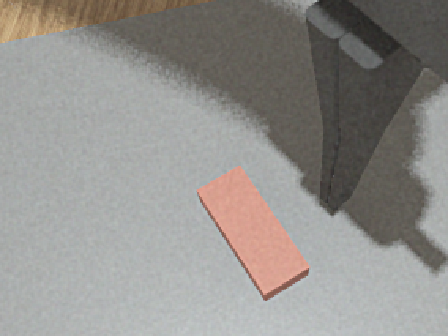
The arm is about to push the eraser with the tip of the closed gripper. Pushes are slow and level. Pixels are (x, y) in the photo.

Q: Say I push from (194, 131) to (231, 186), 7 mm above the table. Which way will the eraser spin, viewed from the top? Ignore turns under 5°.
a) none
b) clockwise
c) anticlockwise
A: a
